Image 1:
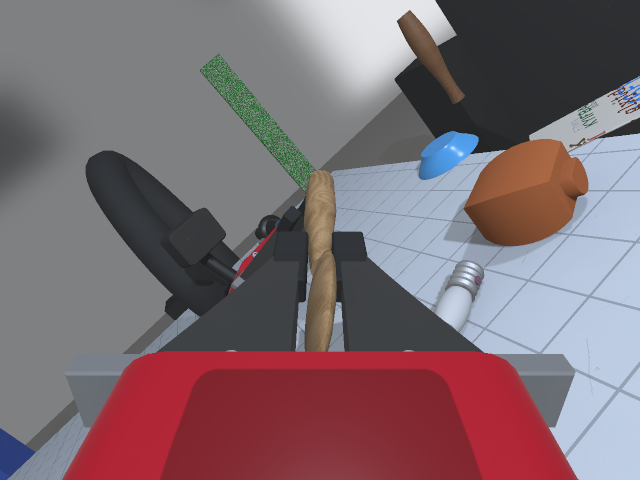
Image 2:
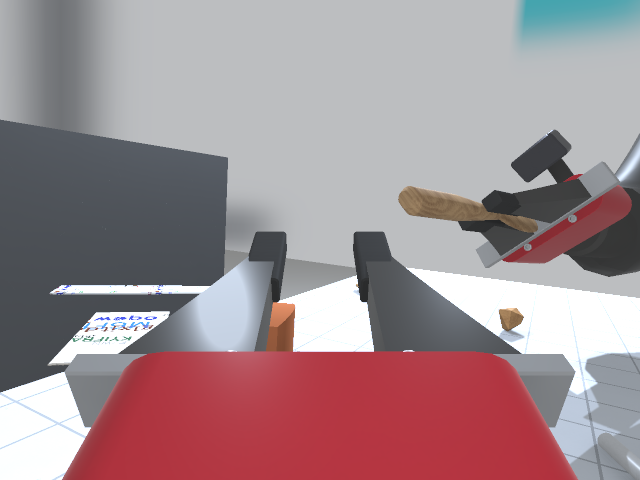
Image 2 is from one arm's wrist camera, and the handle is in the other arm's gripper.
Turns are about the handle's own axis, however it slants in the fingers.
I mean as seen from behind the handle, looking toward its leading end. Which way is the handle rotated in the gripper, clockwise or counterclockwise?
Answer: clockwise
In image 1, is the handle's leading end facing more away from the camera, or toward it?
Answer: away
